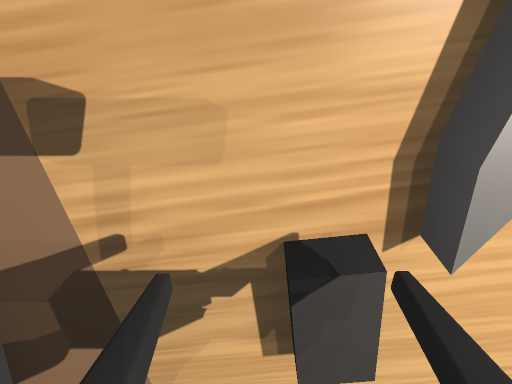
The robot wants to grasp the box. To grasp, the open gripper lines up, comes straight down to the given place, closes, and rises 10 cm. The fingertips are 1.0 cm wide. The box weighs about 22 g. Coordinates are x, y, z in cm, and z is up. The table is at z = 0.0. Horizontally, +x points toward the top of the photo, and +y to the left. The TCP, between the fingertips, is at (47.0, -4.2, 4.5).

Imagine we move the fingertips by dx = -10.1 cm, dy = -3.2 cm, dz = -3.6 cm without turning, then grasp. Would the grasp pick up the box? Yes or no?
No

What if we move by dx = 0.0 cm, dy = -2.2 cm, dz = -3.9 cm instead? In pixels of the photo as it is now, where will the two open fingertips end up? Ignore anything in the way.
(237, 219) and (406, 218)

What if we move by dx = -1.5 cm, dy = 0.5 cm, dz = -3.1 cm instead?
(179, 258) and (349, 256)

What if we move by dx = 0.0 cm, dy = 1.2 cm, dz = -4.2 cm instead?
(164, 216) and (331, 214)
